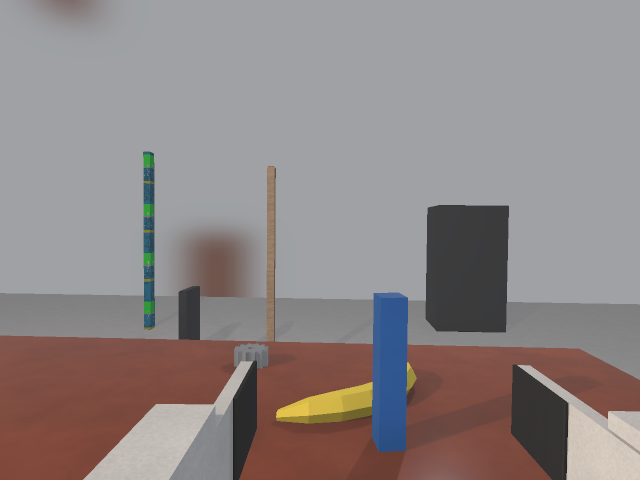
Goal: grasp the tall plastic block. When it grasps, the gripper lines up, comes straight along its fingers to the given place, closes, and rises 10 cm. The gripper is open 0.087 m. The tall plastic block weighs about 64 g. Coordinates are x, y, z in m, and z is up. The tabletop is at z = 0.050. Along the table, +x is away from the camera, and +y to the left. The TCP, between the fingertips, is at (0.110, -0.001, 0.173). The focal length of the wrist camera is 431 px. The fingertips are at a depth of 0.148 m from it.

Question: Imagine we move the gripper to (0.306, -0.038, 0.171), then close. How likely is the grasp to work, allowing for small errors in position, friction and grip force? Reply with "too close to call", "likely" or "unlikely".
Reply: too close to call

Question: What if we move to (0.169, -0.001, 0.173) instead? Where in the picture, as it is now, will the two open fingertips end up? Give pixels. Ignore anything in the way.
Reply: (274, 347) and (456, 349)

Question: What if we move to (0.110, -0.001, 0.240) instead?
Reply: (257, 198) and (516, 200)
